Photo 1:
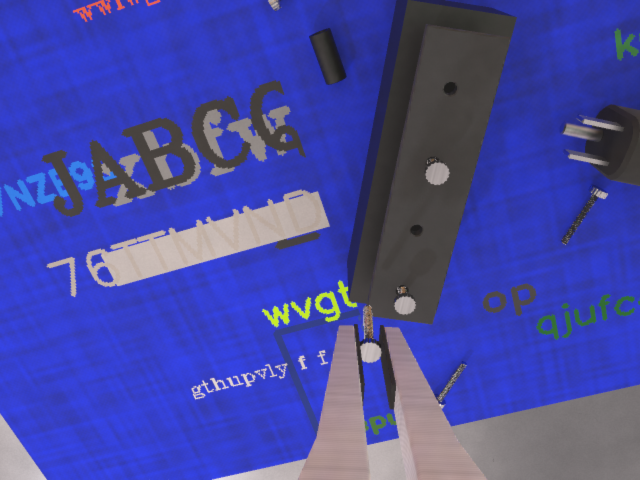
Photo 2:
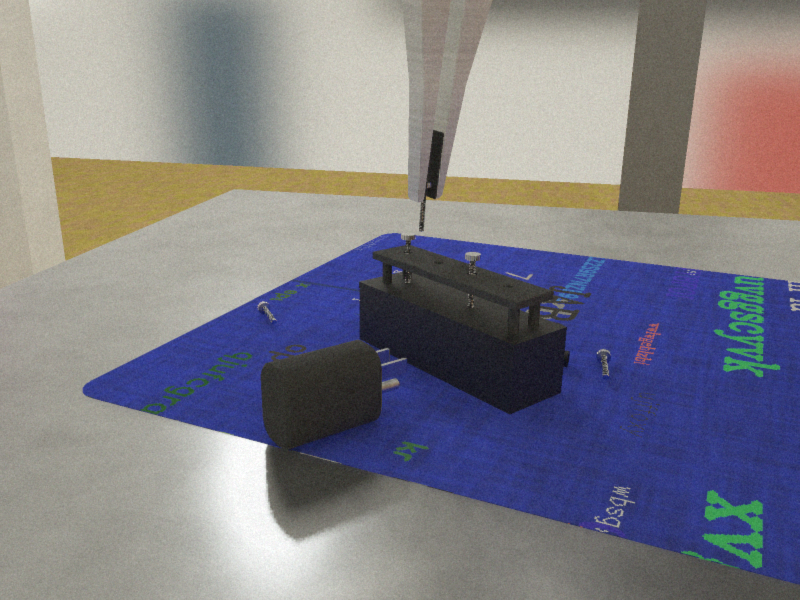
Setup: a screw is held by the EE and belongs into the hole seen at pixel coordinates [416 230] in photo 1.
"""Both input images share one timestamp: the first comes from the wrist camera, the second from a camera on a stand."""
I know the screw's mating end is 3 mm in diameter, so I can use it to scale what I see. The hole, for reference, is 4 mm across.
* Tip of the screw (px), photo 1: (367, 308)
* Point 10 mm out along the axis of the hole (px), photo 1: (420, 243)
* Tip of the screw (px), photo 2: (421, 231)
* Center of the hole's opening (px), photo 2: (438, 262)
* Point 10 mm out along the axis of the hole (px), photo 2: (439, 242)
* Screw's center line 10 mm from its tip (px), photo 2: (422, 212)
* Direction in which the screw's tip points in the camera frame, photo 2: [-0.06, 0.94, 0.34]
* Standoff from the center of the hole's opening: 8.6 mm
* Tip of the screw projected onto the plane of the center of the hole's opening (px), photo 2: (420, 247)
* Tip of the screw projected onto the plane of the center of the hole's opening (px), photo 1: (366, 295)

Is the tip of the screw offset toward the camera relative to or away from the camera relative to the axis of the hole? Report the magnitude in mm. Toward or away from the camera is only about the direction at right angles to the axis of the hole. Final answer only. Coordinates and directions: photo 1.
21.4 mm away

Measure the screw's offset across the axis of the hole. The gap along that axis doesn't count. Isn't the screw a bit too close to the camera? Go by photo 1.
No

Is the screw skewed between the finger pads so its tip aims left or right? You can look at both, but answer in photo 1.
Right

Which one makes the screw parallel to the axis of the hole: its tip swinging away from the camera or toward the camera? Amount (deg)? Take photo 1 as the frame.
2.7° toward
